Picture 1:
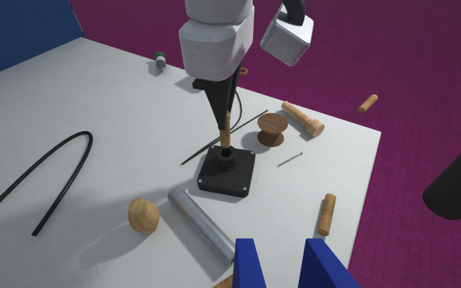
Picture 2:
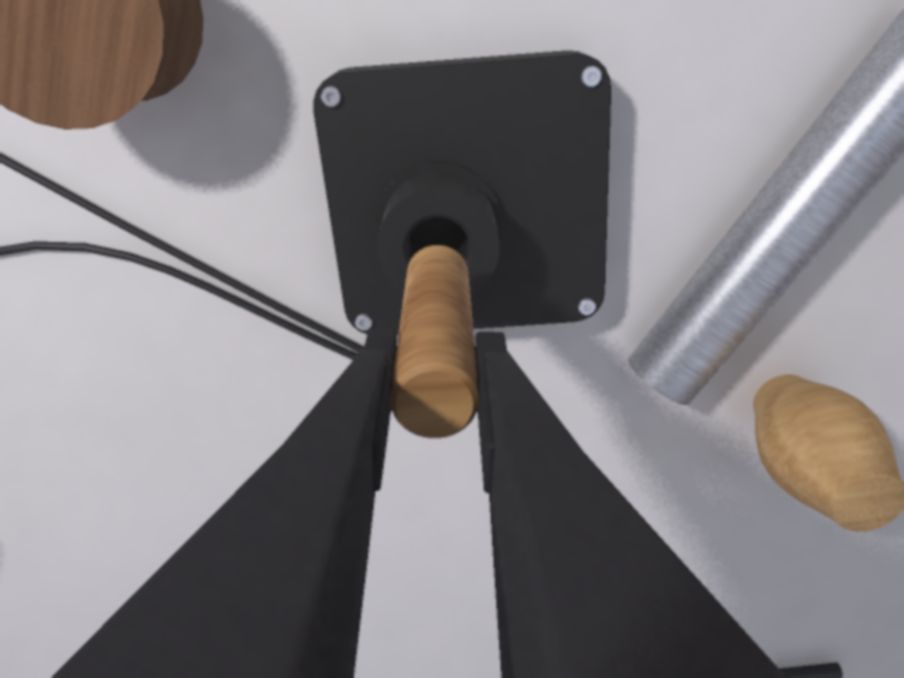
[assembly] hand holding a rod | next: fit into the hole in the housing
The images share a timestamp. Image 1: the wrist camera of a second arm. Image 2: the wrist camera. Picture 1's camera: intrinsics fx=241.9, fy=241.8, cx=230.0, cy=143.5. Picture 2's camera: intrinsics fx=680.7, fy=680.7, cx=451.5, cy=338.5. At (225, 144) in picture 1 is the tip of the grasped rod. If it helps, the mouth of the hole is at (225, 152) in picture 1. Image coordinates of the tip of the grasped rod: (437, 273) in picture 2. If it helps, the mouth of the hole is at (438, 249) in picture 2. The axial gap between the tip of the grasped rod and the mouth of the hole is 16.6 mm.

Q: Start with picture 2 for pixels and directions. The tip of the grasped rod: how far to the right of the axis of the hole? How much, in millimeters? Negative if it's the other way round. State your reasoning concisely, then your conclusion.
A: Tip at (437, 273), hole at (438, 249)
Gap along the axis ≈ 16.6 mm
Pushed straight in, it lands at (438, 249)
Its miss has a component of 0.1 px left
Scale that way ≈ 4.01 px/mm
Offset = 0.1 / 4.01 = 0.0 mm
Answer: 0.0

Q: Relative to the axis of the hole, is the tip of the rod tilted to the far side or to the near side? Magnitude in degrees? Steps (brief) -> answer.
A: If it were straight, the rod would be seen about 21° from end-on
It's seen about 21° from end-on
Its tail end leans 21 - 21 = 0°
Answer: 0°
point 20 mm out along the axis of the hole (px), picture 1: (225, 142)
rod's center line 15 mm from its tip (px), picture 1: (225, 136)
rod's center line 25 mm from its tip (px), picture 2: (436, 318)
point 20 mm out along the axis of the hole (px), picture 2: (437, 278)
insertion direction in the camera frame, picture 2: [-0.01, -0.45, 0.89]
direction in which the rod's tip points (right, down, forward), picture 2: [-0.01, -0.44, 0.90]
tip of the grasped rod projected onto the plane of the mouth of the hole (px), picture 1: (225, 152)

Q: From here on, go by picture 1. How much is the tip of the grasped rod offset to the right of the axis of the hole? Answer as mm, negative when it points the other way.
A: 0.0
